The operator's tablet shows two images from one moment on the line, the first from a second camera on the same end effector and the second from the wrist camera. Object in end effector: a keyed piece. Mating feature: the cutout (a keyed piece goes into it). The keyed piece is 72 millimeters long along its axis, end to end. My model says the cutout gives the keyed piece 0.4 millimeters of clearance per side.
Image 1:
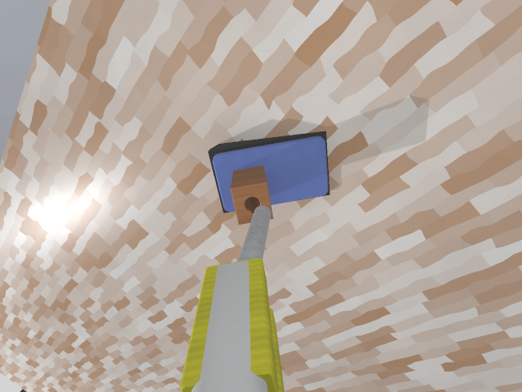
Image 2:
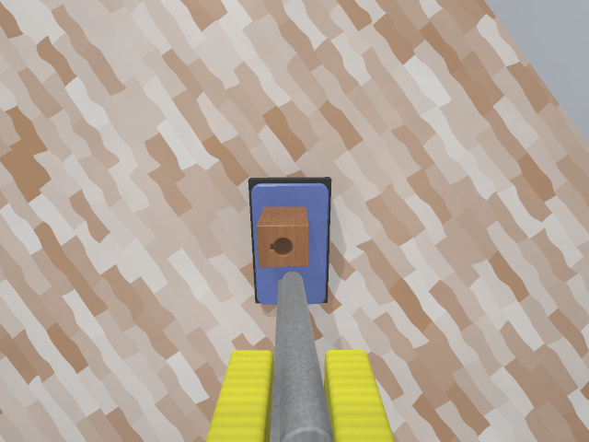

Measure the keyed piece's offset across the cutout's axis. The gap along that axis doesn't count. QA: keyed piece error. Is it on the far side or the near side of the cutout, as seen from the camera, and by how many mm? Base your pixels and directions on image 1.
Near side, 5.0 mm
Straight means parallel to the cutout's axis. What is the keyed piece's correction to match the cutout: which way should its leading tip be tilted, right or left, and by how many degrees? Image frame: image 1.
Left, 10 degrees
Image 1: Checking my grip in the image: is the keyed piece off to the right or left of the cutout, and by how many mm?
Right, 5.1 mm
